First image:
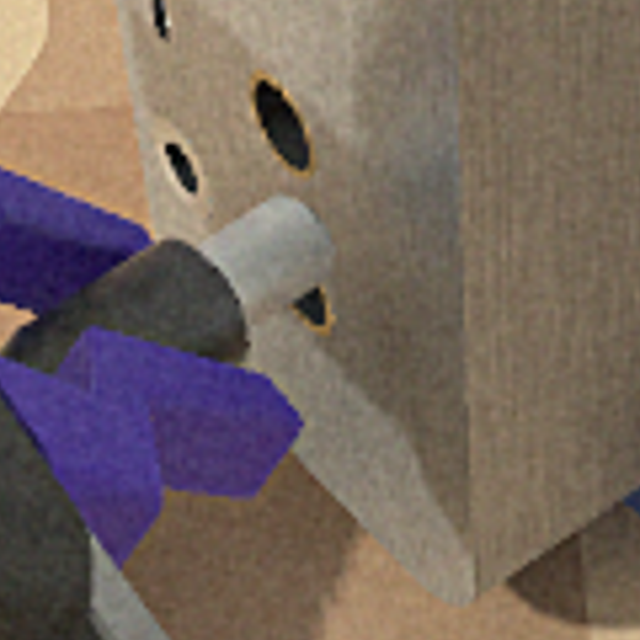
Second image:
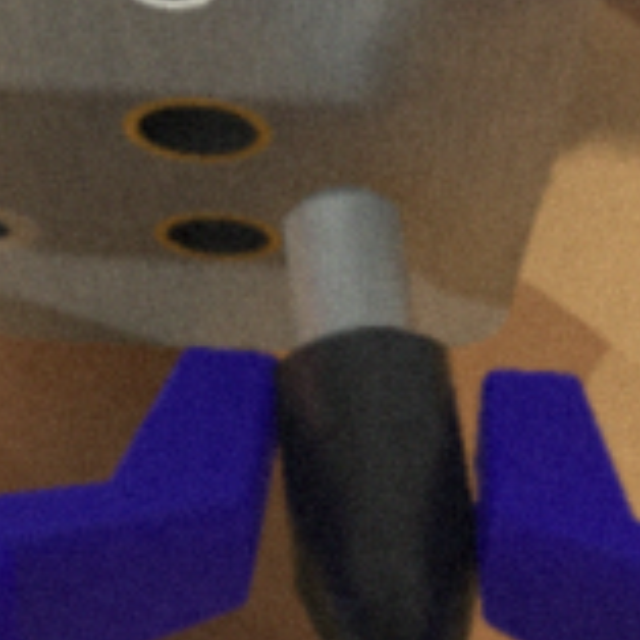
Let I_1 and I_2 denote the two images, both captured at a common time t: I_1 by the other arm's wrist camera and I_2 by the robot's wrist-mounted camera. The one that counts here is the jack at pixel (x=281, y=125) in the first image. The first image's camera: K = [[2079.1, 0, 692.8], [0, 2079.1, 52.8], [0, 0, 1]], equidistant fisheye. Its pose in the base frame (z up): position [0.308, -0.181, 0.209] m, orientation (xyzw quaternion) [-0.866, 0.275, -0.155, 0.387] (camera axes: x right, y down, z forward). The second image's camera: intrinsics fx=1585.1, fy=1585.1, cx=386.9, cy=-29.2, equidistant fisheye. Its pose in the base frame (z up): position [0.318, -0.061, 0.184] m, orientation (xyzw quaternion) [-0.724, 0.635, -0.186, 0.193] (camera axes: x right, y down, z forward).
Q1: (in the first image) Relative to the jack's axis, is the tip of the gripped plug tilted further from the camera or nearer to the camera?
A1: Further
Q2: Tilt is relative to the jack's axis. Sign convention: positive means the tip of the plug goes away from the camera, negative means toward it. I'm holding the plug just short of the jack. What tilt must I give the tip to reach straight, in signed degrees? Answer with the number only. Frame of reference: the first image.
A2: -9
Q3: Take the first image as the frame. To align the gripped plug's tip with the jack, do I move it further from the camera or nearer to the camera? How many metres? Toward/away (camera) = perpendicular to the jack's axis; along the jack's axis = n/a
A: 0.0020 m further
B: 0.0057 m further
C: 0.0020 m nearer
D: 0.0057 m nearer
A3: B
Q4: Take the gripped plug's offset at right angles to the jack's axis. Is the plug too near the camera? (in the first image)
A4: Yes
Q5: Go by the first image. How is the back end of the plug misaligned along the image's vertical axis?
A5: Tilted down
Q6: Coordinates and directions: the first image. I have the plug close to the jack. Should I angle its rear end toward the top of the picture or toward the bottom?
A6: Top
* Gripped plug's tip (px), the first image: (309,232)
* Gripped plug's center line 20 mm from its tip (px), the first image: (150,335)
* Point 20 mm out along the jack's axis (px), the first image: (111,215)
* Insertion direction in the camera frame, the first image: [0.73, -0.41, 0.54]
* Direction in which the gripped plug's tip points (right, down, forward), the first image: [0.62, -0.42, 0.66]
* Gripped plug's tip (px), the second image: (339,205)
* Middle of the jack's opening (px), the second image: (197,131)
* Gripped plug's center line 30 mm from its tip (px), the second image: (388,567)
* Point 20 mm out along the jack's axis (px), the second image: (180,369)
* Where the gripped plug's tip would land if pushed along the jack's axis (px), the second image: (341,148)
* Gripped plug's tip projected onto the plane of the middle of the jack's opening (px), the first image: (351,208)
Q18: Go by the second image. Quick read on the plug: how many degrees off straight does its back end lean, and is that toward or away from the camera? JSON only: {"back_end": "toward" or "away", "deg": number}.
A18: {"back_end": "toward", "deg": 5}
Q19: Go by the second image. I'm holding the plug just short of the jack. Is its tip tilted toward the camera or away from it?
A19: Away from the camera.
